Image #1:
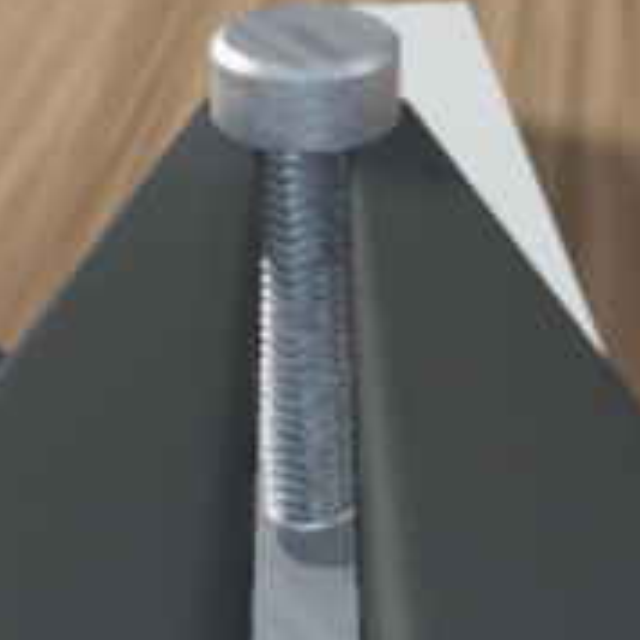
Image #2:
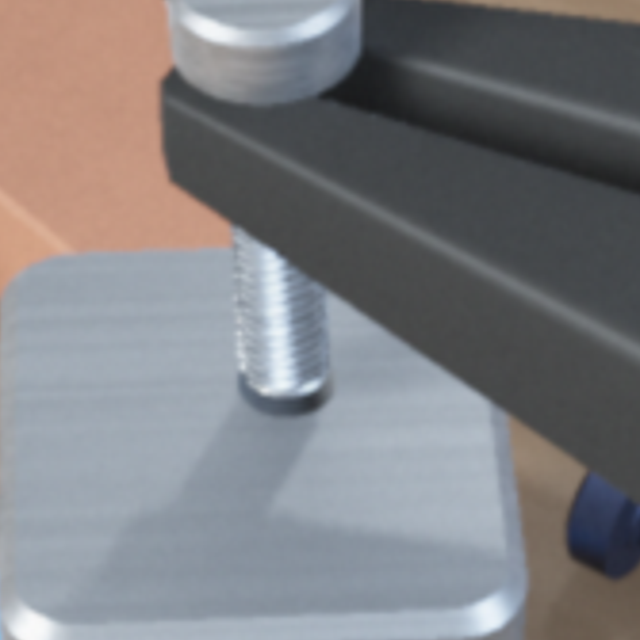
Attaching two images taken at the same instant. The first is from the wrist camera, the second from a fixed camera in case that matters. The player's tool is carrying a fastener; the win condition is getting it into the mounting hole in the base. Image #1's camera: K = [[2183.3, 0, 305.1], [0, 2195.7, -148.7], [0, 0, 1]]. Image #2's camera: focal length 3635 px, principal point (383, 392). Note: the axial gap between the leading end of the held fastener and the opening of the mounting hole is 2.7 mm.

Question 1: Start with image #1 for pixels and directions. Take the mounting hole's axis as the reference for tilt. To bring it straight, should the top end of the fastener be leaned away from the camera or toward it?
Lean it 2.4 degrees toward the camera.
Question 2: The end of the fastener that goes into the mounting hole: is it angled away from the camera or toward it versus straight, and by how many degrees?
Toward the camera, 2.4°
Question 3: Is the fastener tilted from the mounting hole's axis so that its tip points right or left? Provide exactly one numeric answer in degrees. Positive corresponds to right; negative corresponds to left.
0.5
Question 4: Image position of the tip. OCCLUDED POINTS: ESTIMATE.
(310, 505)
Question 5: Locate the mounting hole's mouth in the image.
(327, 535)
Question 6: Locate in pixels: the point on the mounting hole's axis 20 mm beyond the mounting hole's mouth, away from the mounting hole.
(329, 261)
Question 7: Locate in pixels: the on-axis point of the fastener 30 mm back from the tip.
(306, 69)
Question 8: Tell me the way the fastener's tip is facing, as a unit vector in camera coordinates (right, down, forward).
[0.01, 0.96, 0.29]
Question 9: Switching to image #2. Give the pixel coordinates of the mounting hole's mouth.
(287, 382)
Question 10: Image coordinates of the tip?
(286, 367)
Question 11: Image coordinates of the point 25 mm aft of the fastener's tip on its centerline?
(267, 71)
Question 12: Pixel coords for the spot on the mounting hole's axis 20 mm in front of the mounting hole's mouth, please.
(286, 155)
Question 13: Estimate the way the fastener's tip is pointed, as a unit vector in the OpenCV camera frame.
[0.03, 0.71, 0.70]
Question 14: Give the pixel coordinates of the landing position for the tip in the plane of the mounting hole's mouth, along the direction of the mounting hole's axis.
(286, 395)
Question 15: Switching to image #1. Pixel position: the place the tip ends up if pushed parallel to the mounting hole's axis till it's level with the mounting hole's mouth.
(310, 540)
